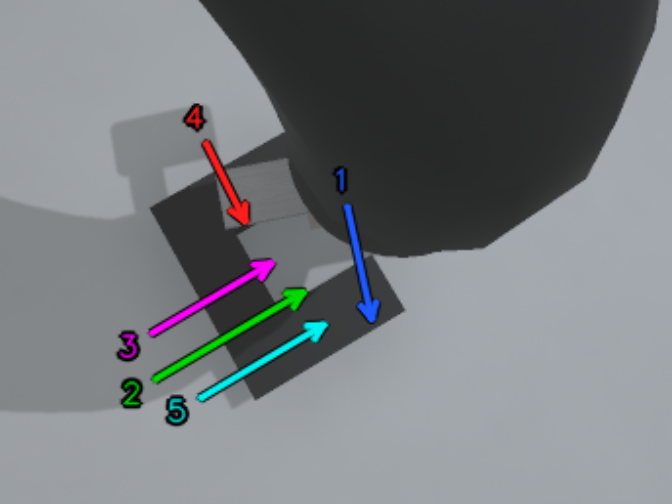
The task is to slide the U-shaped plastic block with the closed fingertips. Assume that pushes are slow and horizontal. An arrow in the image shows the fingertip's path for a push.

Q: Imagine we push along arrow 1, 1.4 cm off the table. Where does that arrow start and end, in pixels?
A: From [347, 206] to [371, 319]

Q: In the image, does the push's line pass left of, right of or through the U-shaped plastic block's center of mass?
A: Right of it

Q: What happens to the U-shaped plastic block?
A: It slides, and turns clockwise by about 30° (seen from above).
